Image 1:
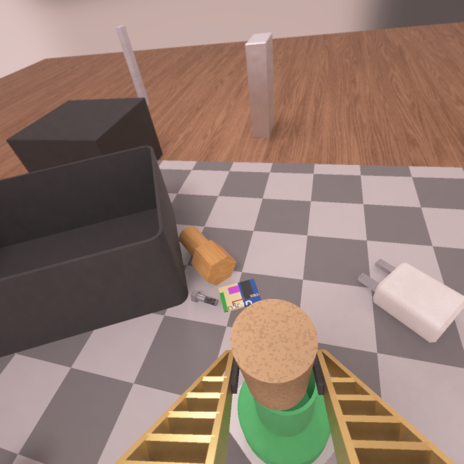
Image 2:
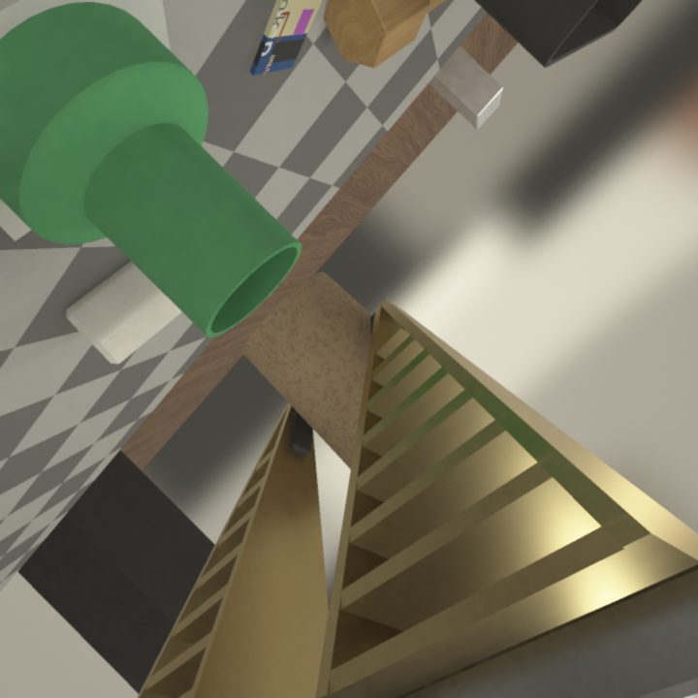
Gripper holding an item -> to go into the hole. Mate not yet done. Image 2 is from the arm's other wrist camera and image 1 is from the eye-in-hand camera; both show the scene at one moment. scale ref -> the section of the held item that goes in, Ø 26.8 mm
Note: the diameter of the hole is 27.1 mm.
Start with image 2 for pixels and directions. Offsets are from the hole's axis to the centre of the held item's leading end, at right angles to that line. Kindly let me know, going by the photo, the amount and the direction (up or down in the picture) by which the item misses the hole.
Up, 1.0 mm
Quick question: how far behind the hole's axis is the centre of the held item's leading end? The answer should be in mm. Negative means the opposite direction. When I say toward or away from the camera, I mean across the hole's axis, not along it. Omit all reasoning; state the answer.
-4.1
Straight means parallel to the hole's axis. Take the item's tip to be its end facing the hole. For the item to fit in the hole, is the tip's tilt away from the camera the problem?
Yes
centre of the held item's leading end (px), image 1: (276, 375)
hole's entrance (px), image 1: (283, 376)
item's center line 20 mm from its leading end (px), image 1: (274, 356)
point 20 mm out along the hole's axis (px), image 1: (283, 357)
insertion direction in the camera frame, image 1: [0.12, 0.71, 0.69]
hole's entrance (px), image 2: (255, 290)
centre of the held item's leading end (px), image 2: (285, 314)
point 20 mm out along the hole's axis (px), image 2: (317, 351)
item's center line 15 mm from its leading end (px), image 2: (333, 361)
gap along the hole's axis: 9.3 mm
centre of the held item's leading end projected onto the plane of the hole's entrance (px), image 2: (255, 284)
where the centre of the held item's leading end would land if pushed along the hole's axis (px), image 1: (277, 383)
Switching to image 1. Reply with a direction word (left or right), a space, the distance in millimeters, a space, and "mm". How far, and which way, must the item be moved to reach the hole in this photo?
right 2.9 mm
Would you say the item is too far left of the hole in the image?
Yes
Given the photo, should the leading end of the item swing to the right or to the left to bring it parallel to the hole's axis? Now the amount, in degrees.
1 degree left
